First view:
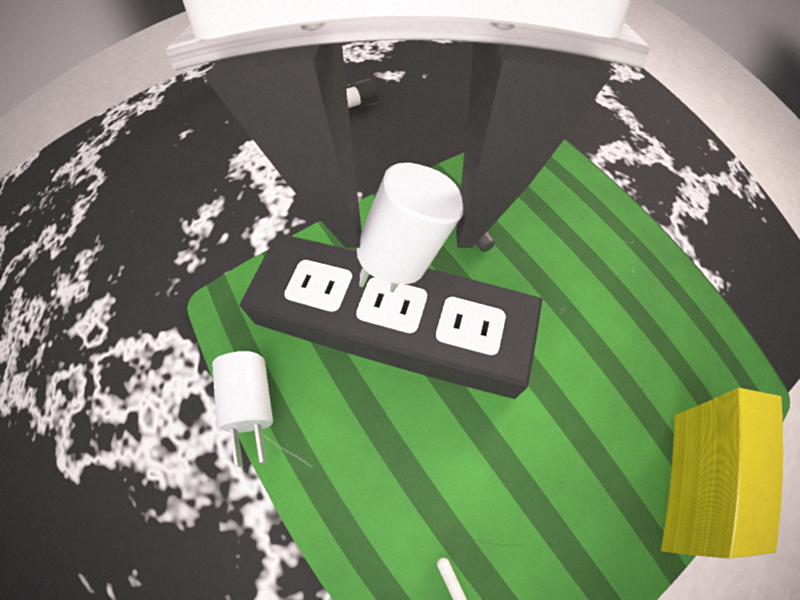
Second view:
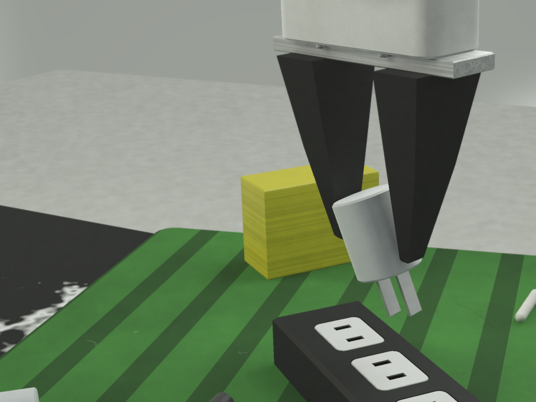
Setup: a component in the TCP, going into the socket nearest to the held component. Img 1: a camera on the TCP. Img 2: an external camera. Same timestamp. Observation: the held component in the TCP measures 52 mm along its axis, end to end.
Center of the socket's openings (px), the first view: [391, 303]
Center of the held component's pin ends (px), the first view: [376, 283]
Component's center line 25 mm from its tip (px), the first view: [397, 244]
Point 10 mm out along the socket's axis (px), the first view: [391, 293]
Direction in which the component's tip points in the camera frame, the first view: [-0.33, 0.51, 0.80]
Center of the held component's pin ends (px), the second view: [405, 314]
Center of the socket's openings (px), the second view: [389, 369]
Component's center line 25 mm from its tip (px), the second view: [385, 256]
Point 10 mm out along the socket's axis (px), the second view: [389, 347]
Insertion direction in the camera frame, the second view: [0.04, 0.95, 0.31]
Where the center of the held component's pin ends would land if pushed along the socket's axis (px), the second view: [404, 370]
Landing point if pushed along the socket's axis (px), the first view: [380, 311]
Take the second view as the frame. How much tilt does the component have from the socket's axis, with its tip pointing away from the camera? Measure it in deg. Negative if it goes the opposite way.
-11
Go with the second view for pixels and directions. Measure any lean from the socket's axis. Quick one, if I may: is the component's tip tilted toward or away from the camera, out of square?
Toward
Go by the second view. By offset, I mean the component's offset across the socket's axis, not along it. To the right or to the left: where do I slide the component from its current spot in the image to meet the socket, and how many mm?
To the left, 6.5 mm
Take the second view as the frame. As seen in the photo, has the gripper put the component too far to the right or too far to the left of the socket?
It has put it too far to the right.
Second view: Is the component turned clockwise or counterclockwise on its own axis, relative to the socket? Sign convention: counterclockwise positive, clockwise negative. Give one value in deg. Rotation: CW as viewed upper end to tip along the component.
16
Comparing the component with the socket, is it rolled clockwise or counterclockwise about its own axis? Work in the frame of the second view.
Counterclockwise
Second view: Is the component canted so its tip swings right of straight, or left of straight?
Right
